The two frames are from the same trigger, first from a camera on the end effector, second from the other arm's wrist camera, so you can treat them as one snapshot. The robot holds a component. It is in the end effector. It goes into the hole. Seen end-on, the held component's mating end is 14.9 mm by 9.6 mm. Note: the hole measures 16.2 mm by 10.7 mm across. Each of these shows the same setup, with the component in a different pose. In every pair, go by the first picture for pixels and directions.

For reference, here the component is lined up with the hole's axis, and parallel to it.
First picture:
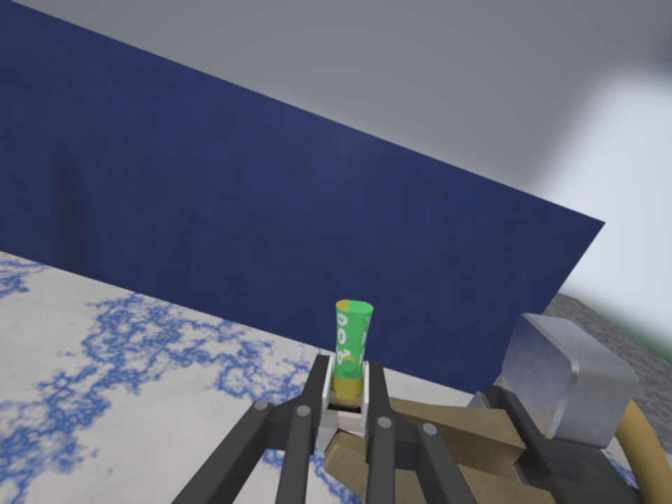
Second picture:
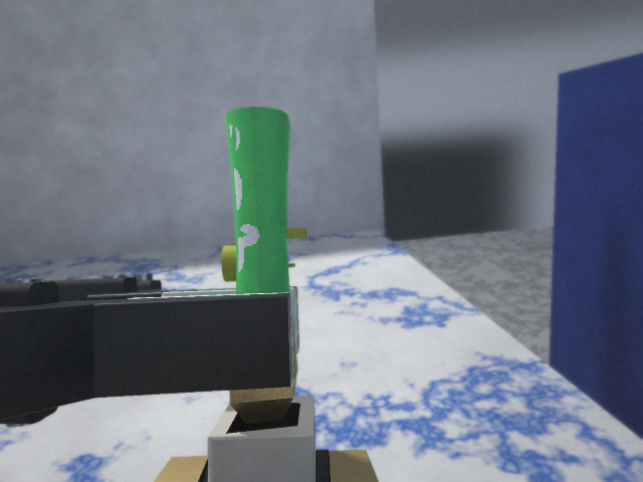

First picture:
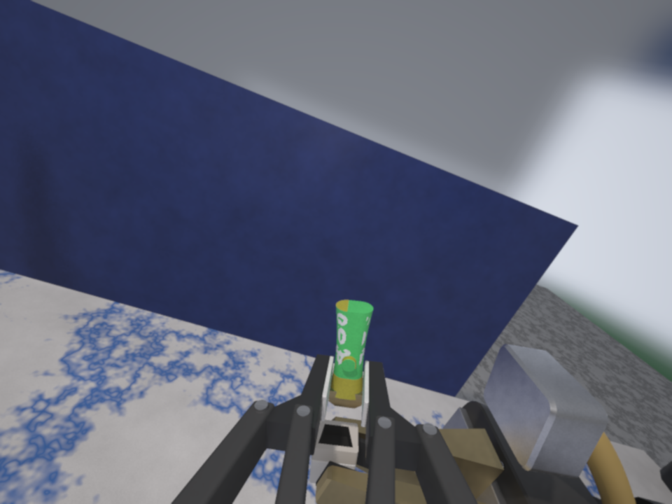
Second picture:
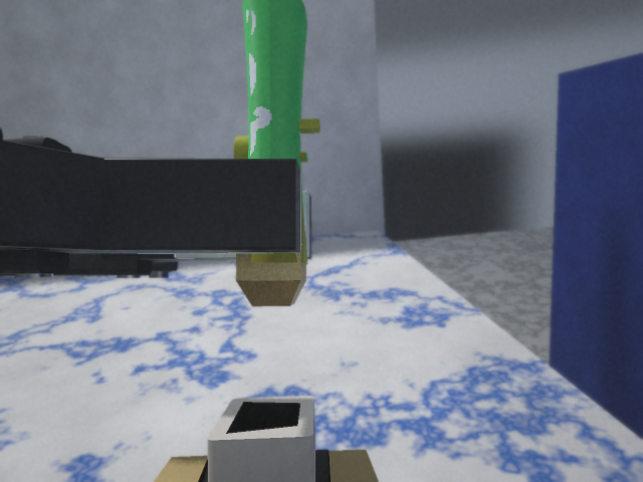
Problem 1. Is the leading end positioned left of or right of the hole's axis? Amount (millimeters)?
right, 2.1 mm
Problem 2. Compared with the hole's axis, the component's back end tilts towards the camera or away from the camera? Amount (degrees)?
away, 1.7 degrees
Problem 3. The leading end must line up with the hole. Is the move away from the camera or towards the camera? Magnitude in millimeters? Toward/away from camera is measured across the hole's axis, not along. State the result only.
towards, 2.2 mm
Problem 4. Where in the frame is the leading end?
x=345, y=402
